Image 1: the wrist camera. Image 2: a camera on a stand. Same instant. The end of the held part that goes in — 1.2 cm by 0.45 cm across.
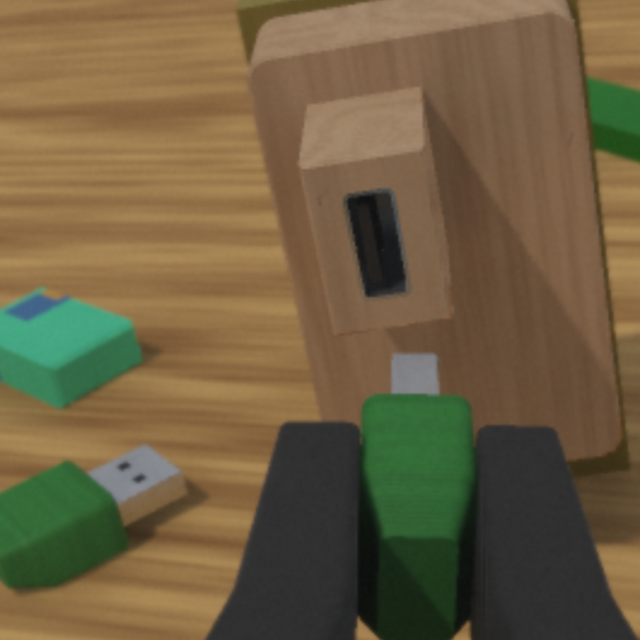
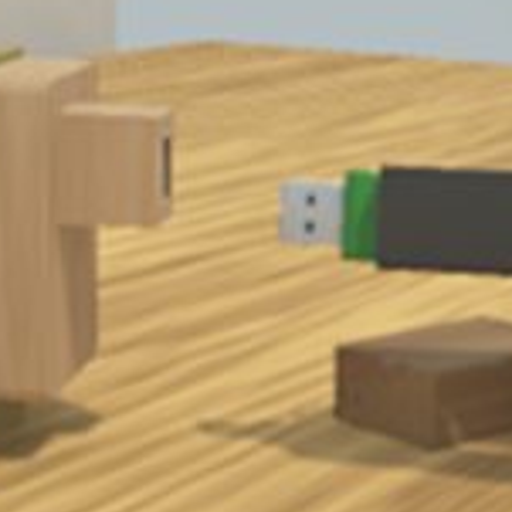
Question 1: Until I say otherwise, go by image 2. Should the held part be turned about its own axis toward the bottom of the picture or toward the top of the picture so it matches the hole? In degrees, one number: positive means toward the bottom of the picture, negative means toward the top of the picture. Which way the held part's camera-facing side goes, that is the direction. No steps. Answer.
+11

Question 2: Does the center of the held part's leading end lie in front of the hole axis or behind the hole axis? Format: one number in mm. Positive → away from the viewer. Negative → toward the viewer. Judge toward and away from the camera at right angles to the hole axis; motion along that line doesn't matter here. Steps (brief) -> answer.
Image 2: tip at [282, 212], hole at [166, 167]
Image 1: tip at [413, 405], hole at [377, 245]
Let g be the gap along the axis, d the offset away from image 2's camera, and s the offset downward in image 2
s ≈ 7.4 mm
In image 2 it looks 22.4 mm out along the axis: 0.98 g + 0.21 d = 22.4
In image 1 it looks 3.9 mm across the axis (right is positive): 1.0 d + 0.01 s = 3.9
Solving: g = 22.0 mm, d = 3.8 mm
=> +3.8

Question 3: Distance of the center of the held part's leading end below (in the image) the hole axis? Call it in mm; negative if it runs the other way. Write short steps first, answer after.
Tip at [282, 212], hole at [166, 167]
Gap along the axis ≈ 22.1 mm
Pushed straight in, it lands at [168, 206]
Its miss has a component of 38.8 px toward the bottom of the picture
Scale that way ≈ 5.24 px/mm
Offset = 38.8 / 5.24 = 7.4 mm
=> +7.4
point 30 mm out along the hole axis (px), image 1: [374, 379]
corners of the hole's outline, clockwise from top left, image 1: [345, 197], [389, 191], [408, 291], [365, 298]
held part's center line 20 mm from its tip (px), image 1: [415, 519]
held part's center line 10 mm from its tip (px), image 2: [334, 214]
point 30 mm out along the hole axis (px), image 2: [323, 174]
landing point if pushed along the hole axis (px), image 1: [410, 305]
